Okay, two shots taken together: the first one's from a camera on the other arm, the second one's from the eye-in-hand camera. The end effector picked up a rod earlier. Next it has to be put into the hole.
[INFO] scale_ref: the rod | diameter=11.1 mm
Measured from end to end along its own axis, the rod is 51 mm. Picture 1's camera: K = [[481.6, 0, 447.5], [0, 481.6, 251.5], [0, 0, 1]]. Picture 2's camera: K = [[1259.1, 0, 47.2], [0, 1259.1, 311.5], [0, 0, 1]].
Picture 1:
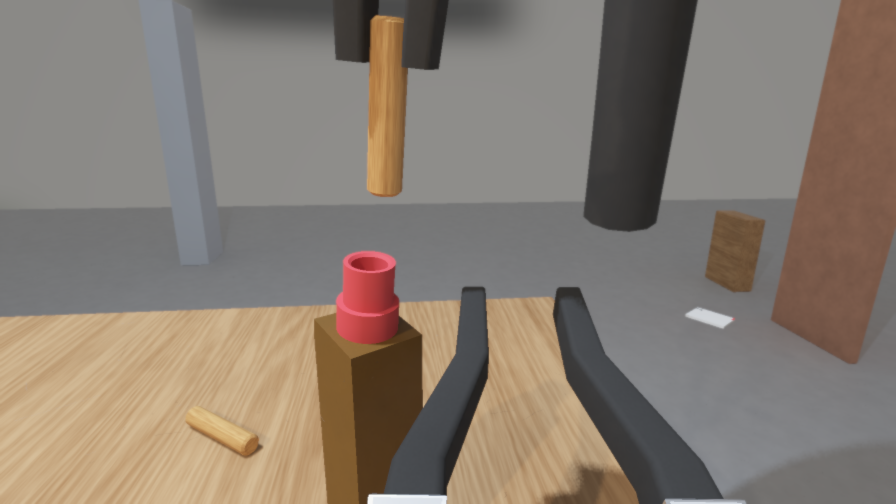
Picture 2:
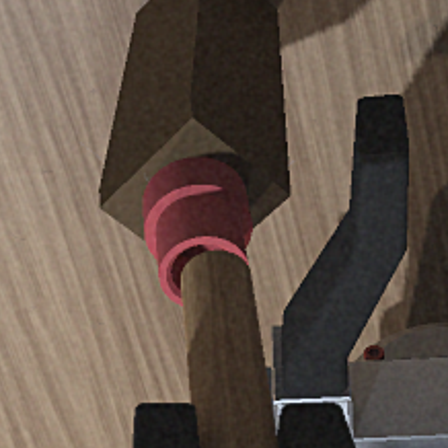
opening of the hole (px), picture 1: (369, 261)
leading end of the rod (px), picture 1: (384, 193)
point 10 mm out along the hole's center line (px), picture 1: (370, 231)
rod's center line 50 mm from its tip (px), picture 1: (390, 20)
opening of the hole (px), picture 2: (203, 274)
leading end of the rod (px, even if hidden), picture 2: (215, 274)
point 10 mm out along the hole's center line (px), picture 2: (208, 308)
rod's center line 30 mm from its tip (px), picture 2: (230, 400)
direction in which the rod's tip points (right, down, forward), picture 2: [0.03, -0.61, 0.79]
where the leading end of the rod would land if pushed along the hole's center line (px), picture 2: (206, 210)
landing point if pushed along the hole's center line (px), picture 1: (382, 246)
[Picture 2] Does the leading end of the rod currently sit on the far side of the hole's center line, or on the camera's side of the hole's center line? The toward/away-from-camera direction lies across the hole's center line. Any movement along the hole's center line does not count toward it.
camera's side
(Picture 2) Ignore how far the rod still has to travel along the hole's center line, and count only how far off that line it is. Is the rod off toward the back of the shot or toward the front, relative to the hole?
Toward the front
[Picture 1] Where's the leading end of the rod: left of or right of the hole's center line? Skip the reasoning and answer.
right
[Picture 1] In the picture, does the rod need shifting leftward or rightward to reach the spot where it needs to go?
It needs shifting leftward.
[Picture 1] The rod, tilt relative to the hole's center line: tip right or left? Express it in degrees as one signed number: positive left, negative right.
-1
